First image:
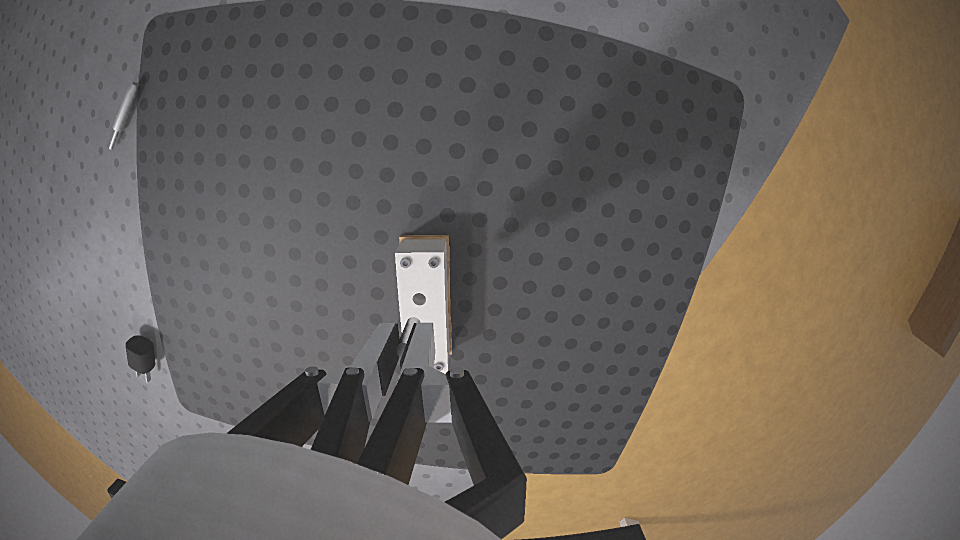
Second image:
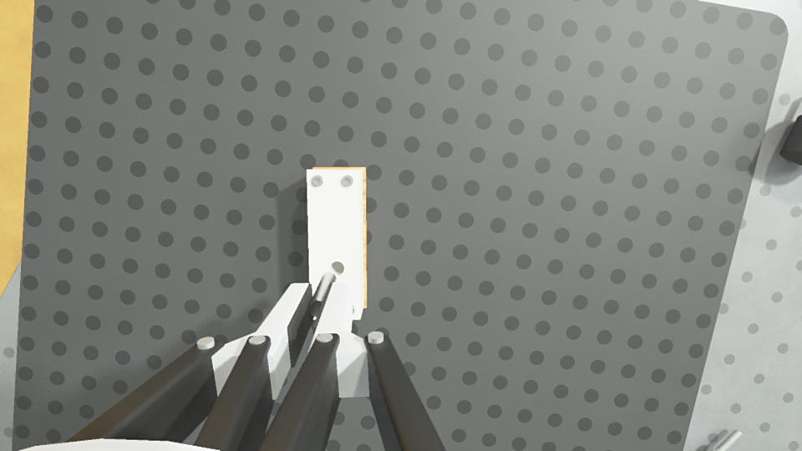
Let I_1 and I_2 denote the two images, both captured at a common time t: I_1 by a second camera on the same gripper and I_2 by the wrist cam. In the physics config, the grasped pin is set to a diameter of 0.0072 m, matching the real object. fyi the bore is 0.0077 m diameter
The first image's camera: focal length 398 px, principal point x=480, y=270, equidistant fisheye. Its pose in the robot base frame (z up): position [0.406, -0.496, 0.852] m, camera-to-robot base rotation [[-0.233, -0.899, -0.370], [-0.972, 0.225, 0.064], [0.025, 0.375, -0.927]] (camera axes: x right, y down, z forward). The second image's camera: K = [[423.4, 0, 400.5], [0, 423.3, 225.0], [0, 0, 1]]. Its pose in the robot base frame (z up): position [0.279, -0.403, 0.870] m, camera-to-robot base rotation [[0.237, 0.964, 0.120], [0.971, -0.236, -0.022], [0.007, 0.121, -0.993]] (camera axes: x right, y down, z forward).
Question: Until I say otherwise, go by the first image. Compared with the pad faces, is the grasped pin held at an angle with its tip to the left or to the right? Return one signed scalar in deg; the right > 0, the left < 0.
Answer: 0
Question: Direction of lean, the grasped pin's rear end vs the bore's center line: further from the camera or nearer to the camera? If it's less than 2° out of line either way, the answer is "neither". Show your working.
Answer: If it were straight, the grasped pin would be seen about 31° from end-on
It's seen about 24° from end-on
Its rear end leans 31 - 24 = 7° nearer to the camera, so its tip points further from the camera
So: Nearer
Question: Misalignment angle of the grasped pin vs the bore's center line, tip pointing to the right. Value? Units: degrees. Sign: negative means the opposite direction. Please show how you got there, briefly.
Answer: Tip at x=413, y=323
30 mm back along its center line: x=403, y=350
If it were straight, that would be at x=405, y=357
The difference has a component of 3.2 px to the left
At about 2.32 px/mm, that's 3.2 / 2.32 = 1.4 mm
Its rear end leans asin(1.4 / 30) = 3° that way, so its tip points to the right
So: 3
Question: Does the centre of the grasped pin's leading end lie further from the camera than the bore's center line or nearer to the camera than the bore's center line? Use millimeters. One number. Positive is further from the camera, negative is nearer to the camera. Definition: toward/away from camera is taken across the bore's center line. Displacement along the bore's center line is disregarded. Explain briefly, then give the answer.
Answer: The first image: tip at x=413, y=323, bore at x=419, y=299
The second image: tip at x=328, y=279, bore at x=337, y=268
Let g be the gap along the axis, d the offset away from the first image's camera, and s the offset to the right in the first image
s ≈ 0.2 mm
In the first image it looks 12.5 mm out along the axis: 0.46 g + 0.89 d = 12.5
In the second image it looks 6.3 mm out along the axis: 0.26 g - 0.92 d + 0.28 s = 6.3
Solving: g = 26.1 mm, d = 0.6 mm
So: 0.6
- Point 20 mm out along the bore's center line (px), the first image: x=415, y=316
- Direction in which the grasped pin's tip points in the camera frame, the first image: [-0.02, -0.25, 0.97]
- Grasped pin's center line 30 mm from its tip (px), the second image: x=317, y=308
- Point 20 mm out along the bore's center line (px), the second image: x=331, y=277
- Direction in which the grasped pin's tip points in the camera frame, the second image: [-0.02, -0.25, 0.97]
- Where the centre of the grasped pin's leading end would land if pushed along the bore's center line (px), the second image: x=337, y=267
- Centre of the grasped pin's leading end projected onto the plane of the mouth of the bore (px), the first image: x=419, y=300
